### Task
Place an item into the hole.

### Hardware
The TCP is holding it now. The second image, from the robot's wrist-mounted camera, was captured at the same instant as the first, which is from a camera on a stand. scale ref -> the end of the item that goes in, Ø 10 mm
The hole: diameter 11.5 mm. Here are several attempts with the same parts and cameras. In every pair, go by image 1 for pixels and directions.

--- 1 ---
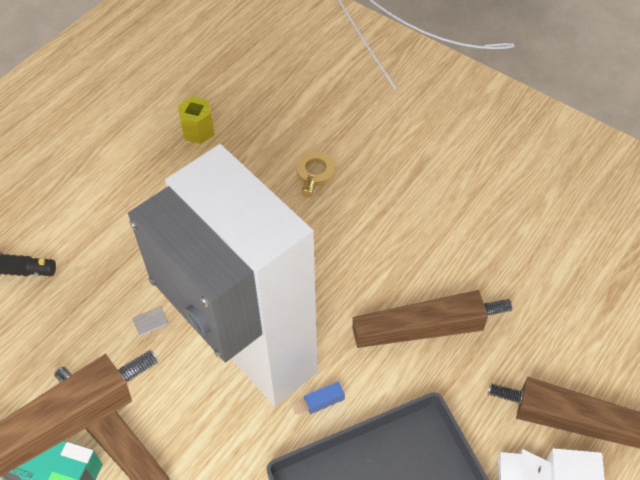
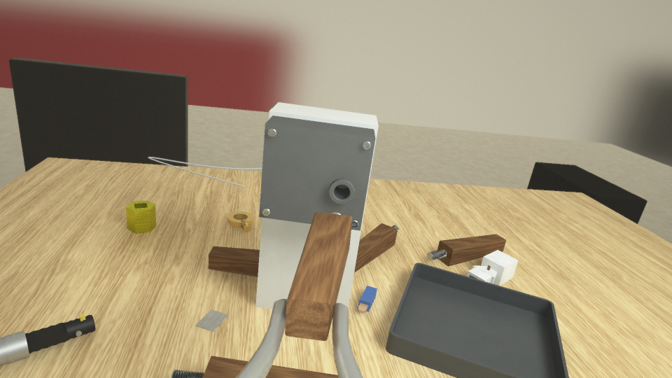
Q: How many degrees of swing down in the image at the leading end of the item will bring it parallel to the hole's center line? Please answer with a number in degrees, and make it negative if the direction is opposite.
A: -5
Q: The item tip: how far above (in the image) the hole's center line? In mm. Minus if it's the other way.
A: -2.0
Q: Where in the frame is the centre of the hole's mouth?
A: [194, 322]

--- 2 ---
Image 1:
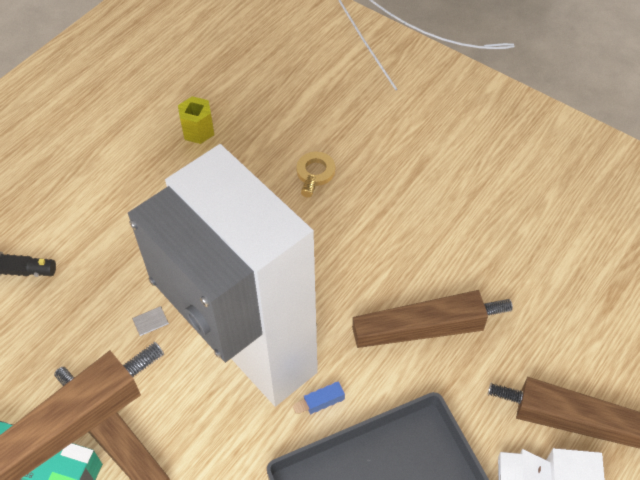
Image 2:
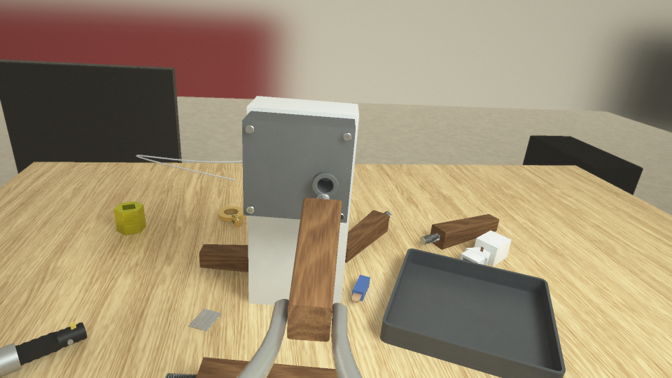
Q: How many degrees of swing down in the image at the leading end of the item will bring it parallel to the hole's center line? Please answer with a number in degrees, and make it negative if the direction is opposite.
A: 0
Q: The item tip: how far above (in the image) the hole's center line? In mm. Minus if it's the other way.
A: 0.0
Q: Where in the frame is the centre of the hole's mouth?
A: [194, 322]

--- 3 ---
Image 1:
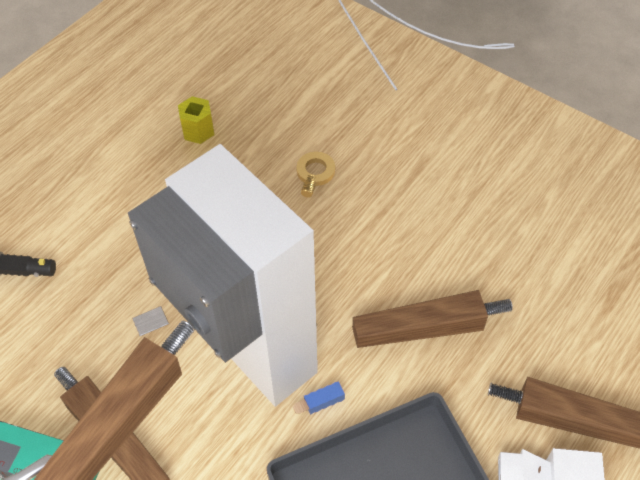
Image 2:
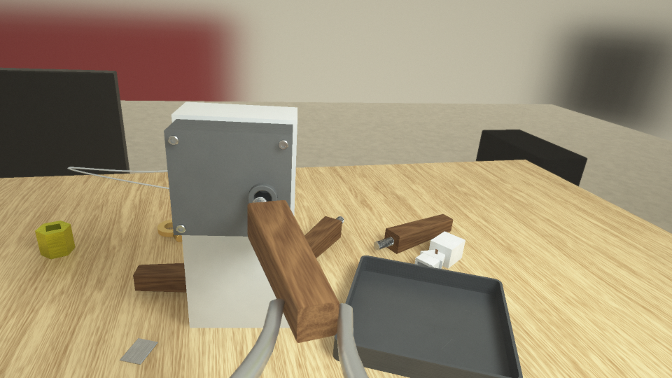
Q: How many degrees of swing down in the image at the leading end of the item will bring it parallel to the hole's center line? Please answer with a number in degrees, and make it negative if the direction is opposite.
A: 14
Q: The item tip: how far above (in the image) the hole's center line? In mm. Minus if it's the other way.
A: 0.6
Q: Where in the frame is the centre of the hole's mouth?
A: [194, 322]

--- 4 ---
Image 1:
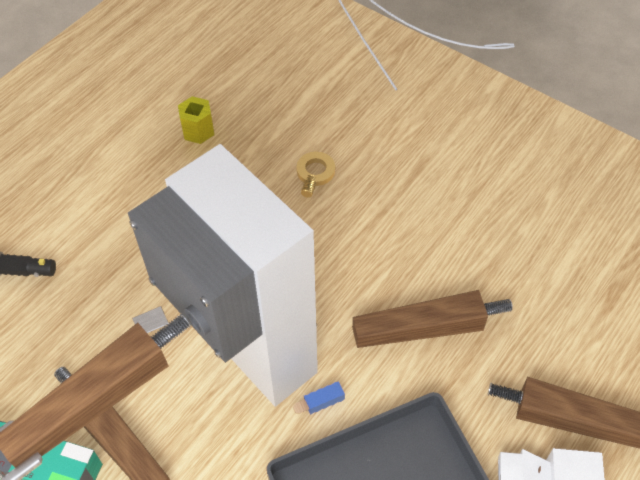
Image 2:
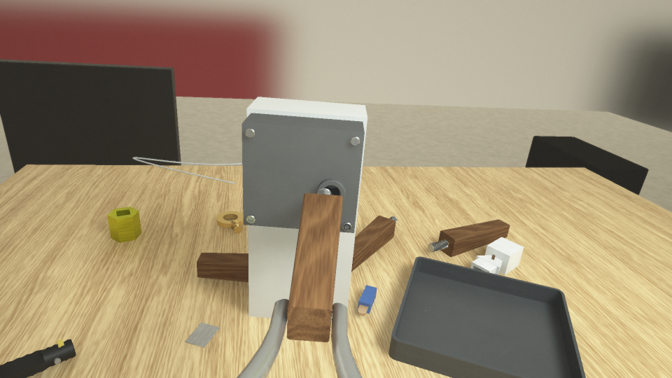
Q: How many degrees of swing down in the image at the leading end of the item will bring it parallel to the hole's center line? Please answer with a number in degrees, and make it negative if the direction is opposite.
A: 1
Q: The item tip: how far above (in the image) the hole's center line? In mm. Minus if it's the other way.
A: 4.0
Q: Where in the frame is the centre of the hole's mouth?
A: [194, 322]

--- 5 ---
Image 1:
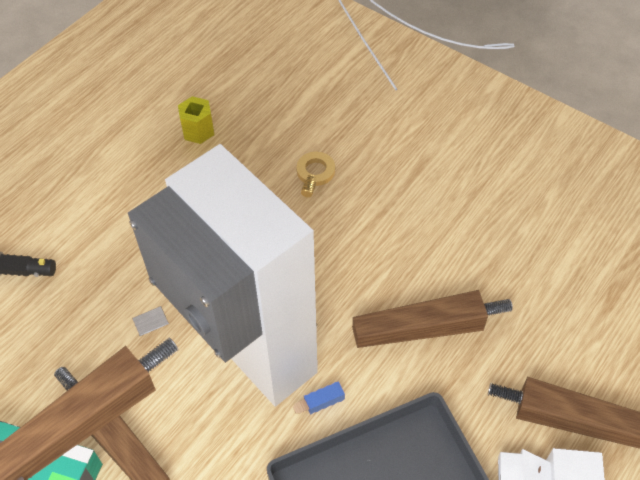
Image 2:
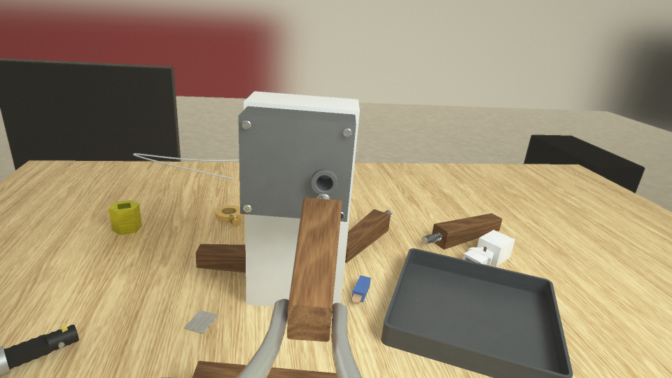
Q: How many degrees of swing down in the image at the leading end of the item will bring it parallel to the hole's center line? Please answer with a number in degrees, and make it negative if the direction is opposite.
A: 0
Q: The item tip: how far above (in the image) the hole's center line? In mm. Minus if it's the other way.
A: -2.9
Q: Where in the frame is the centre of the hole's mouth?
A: [194, 322]

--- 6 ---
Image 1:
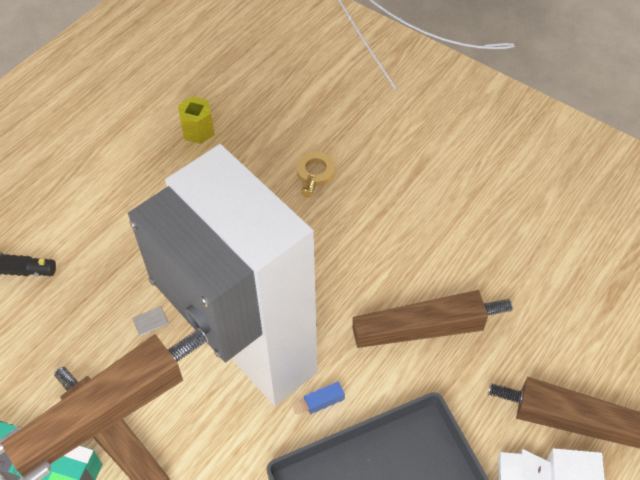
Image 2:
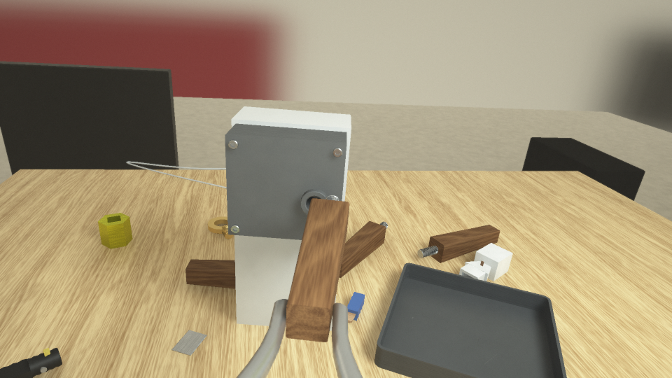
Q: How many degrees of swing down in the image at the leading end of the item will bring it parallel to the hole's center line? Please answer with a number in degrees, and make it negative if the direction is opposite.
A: -3
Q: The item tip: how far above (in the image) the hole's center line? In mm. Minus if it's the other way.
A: -8.7
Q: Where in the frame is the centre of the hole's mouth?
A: [194, 322]
